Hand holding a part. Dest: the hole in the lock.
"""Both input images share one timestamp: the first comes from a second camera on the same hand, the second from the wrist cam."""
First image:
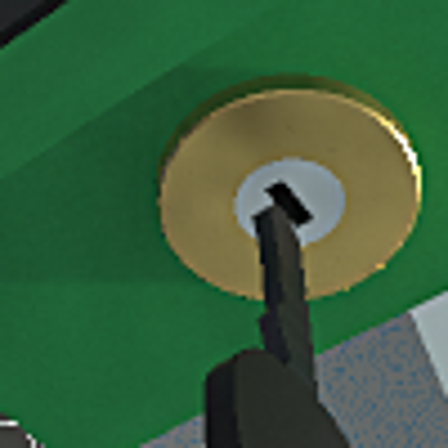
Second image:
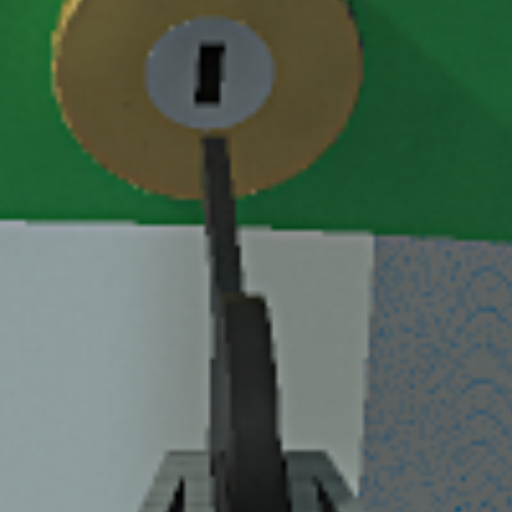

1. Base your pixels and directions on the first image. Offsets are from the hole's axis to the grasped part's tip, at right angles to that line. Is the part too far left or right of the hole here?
left

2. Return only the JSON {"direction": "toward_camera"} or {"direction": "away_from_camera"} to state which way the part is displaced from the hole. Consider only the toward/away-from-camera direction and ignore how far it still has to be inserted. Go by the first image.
{"direction": "toward_camera"}

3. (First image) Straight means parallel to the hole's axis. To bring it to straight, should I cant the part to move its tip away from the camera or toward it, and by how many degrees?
Tip toward the camera, 3°

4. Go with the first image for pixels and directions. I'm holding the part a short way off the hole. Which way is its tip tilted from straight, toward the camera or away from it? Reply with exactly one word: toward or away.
away

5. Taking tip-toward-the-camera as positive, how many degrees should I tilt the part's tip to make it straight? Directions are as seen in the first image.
3 degrees
